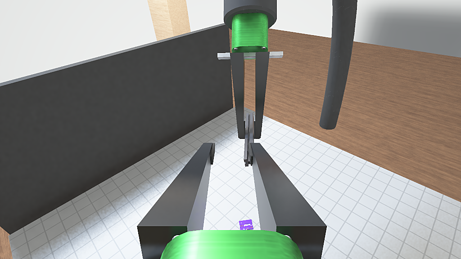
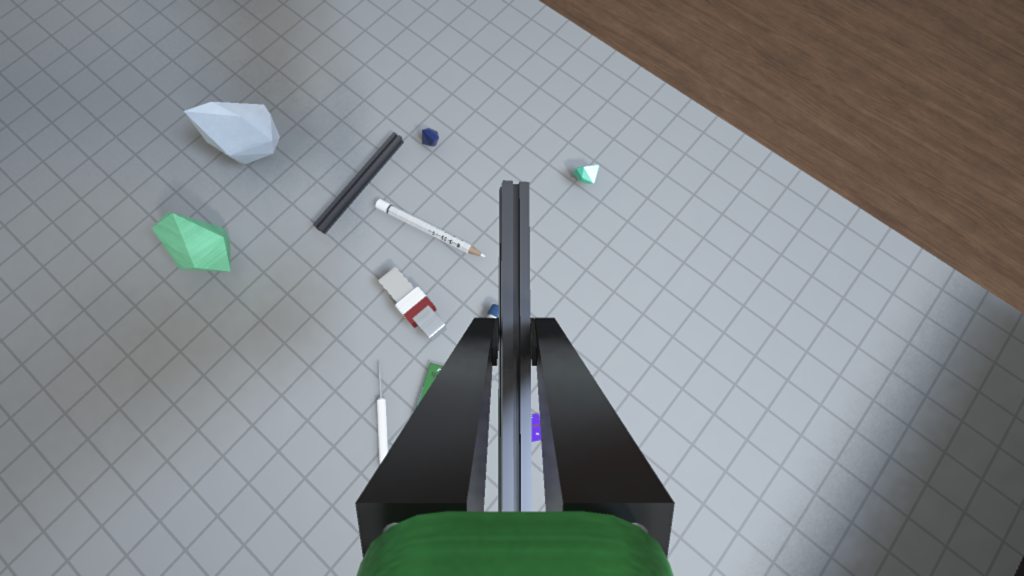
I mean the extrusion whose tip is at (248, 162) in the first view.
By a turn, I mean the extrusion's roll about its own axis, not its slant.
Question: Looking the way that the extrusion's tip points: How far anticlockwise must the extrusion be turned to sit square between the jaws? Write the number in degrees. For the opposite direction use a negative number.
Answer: +10
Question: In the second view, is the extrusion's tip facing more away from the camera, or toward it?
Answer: Away
